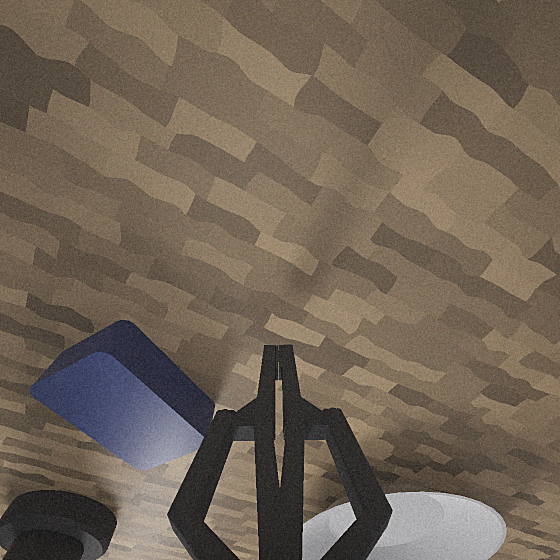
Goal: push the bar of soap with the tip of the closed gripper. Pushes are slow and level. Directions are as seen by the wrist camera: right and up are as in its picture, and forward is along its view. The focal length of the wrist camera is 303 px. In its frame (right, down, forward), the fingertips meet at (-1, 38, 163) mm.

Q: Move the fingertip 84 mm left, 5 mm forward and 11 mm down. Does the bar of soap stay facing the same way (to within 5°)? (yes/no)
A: no

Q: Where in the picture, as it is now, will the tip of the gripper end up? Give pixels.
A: (126, 368)

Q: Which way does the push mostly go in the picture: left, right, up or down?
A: left

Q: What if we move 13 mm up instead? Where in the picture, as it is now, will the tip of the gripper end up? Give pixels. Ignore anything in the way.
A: (278, 327)
